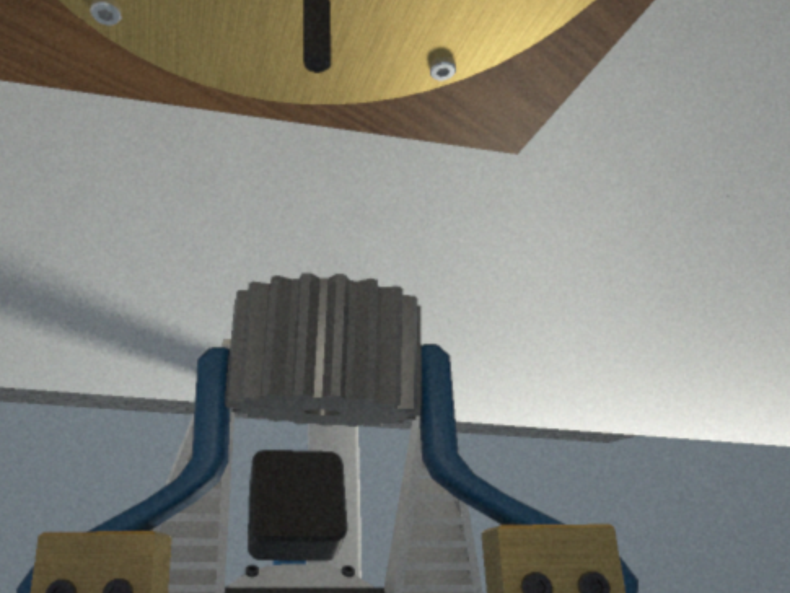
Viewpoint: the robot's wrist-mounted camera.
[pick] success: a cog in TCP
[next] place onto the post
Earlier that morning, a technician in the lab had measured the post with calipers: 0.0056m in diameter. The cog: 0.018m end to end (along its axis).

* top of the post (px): [317, 65]
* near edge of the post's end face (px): [317, 57]
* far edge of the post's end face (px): [317, 73]
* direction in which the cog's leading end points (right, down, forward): [0.05, -0.95, 0.30]
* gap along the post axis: 51.0 mm
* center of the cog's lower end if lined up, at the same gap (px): [320, 306]
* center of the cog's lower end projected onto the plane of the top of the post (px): [323, 64]
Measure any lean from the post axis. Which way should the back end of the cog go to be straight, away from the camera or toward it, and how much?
Toward the camera, 4 degrees.
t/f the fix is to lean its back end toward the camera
true
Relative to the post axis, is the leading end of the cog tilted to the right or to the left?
right
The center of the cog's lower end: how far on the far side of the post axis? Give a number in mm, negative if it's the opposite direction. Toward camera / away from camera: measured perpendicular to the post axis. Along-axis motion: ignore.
-0.1
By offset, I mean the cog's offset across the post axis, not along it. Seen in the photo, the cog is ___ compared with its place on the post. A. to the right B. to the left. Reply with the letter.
A
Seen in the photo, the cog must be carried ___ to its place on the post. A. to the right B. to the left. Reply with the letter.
B
